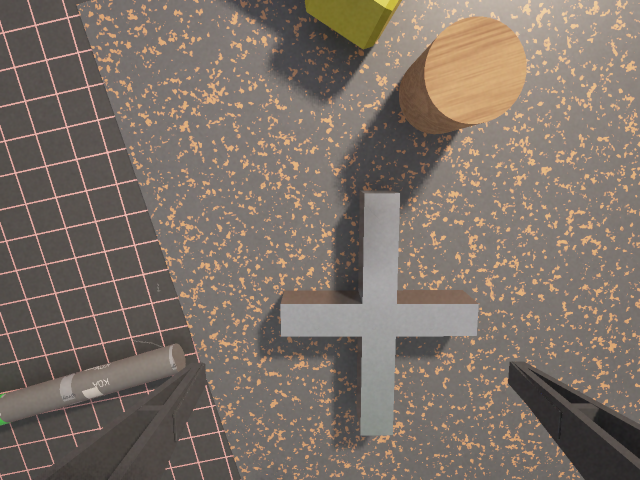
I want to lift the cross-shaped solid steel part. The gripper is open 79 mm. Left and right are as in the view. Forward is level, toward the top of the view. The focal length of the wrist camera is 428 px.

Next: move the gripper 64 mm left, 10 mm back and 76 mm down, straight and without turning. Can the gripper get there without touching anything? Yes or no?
Yes

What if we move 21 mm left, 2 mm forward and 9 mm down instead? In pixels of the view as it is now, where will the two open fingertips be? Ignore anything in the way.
(138, 351) and (420, 350)

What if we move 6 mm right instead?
(227, 373) and (530, 372)

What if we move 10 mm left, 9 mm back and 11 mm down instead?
(181, 386) and (454, 385)

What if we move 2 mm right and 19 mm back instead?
(217, 441) and (511, 439)

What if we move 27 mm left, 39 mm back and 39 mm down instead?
(165, 422) and (381, 421)

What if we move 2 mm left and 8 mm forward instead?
(195, 344) and (502, 343)
